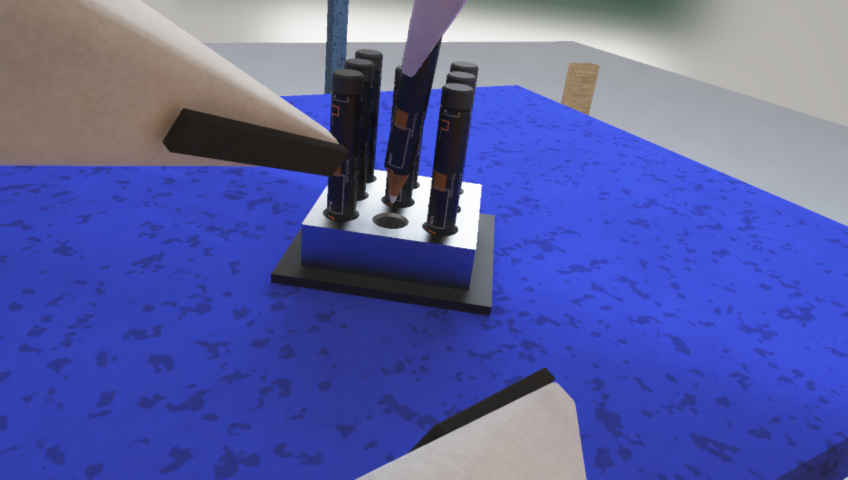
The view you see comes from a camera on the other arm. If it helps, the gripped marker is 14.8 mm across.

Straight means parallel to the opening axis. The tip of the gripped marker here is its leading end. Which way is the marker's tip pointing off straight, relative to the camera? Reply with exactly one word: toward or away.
away

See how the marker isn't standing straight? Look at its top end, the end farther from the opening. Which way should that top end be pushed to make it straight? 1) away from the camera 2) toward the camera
1

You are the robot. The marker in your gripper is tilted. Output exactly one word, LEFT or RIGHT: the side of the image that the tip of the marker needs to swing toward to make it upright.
RIGHT
